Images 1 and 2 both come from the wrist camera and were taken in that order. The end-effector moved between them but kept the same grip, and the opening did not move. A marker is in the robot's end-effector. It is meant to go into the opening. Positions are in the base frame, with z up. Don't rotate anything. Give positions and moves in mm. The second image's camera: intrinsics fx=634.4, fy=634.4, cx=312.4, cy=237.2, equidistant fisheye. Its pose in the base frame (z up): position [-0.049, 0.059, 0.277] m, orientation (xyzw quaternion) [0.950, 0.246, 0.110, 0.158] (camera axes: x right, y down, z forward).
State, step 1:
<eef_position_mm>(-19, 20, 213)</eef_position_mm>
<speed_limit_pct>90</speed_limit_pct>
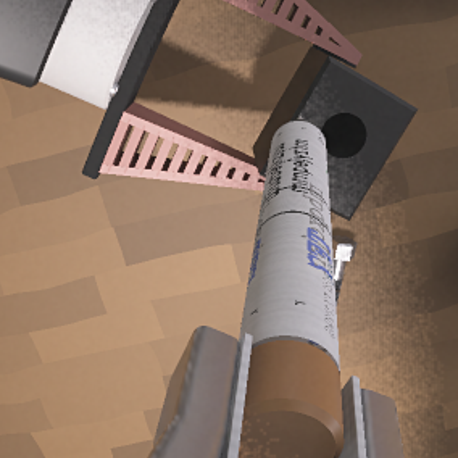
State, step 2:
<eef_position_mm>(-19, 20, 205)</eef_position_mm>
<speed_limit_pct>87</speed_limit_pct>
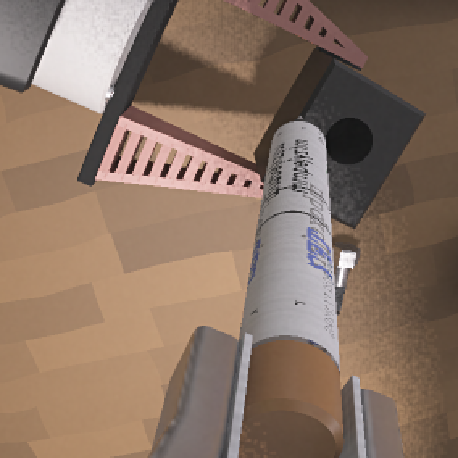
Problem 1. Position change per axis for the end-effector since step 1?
(0, 0, -8)
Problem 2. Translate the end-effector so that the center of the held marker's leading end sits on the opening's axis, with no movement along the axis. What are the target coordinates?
(-1, 21, 204)
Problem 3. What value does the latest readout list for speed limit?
87%
